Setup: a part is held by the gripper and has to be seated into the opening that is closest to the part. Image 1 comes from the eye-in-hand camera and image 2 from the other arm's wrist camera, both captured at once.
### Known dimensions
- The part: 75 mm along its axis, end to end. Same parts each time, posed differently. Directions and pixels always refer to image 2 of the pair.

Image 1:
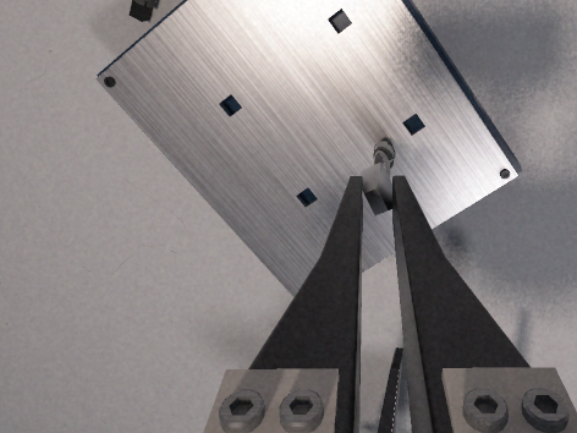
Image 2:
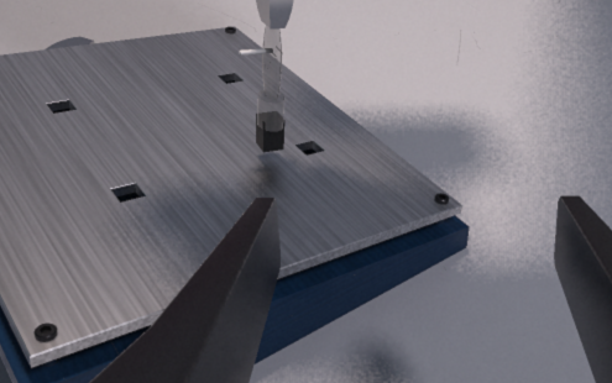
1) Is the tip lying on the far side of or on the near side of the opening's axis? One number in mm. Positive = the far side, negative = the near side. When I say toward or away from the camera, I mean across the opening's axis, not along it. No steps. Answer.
-10.5
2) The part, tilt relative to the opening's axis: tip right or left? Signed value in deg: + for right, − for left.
2.9
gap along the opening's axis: 5.0 mm

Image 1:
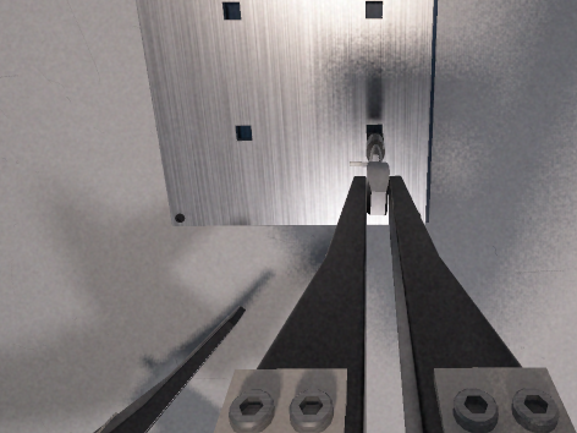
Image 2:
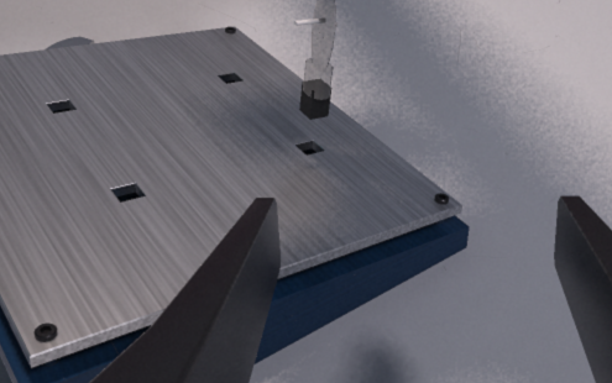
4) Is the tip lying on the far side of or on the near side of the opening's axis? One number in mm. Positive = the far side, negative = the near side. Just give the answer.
0.1
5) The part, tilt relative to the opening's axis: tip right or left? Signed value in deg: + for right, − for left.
0.0
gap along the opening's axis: 14.4 mm

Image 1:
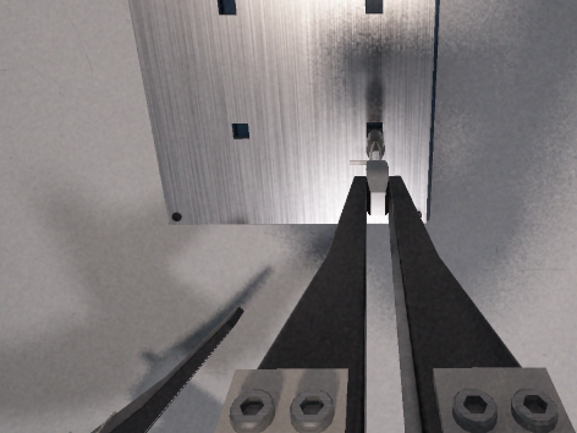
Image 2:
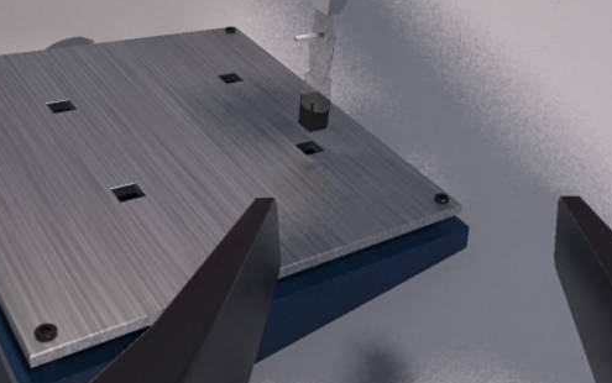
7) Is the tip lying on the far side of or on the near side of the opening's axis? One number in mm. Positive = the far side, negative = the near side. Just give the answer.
0.0
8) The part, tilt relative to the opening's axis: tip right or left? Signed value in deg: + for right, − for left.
0.0
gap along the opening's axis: 9.2 mm

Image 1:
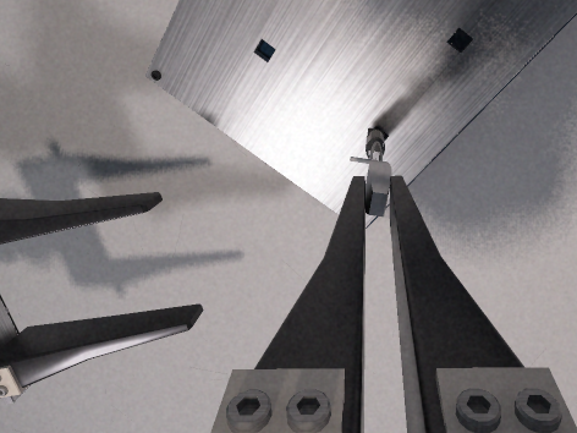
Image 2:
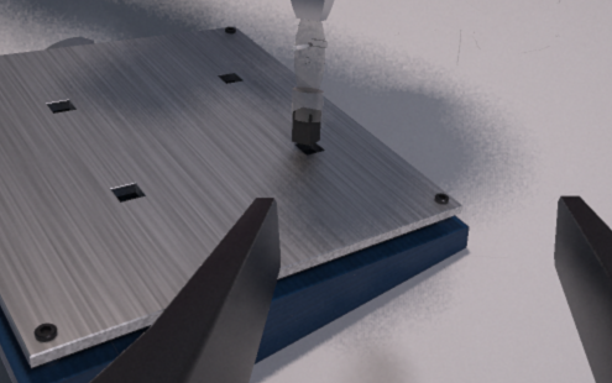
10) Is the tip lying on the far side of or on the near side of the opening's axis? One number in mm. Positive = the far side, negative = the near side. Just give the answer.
-0.5
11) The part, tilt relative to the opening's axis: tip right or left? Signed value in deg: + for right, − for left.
3.6
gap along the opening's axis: 2.7 mm

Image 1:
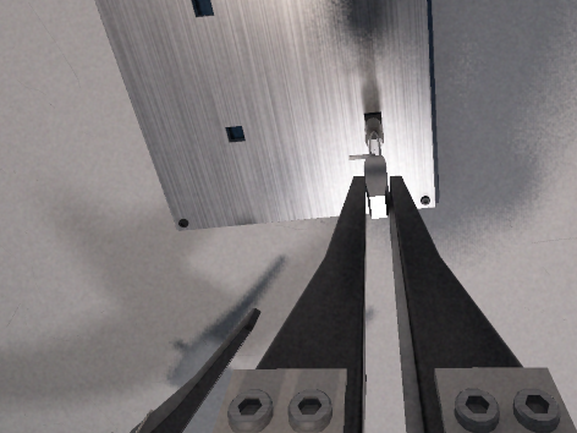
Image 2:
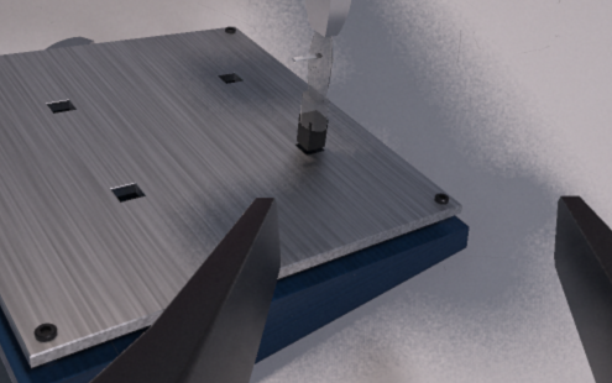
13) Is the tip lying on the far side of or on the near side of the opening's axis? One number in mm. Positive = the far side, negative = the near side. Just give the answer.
-0.2
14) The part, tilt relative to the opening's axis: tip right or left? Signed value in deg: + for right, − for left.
0.0
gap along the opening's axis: 1.6 mm

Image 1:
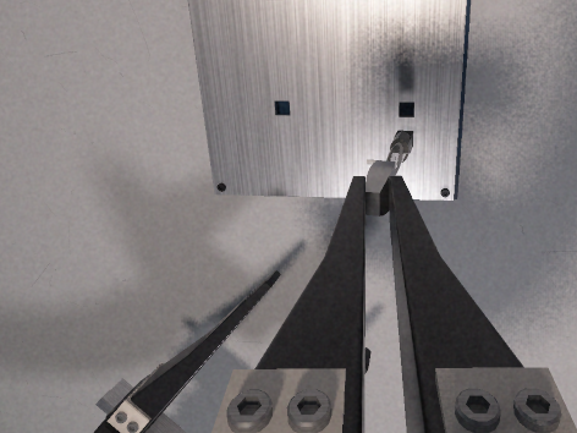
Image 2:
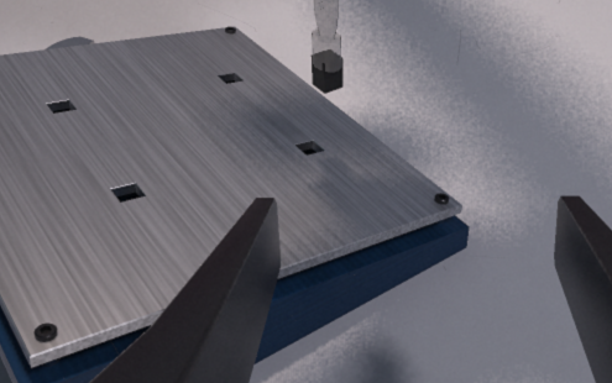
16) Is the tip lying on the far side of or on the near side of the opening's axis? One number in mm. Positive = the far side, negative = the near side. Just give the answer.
-5.6
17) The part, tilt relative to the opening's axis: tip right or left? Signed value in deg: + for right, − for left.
7.3
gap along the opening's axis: 28.9 mm
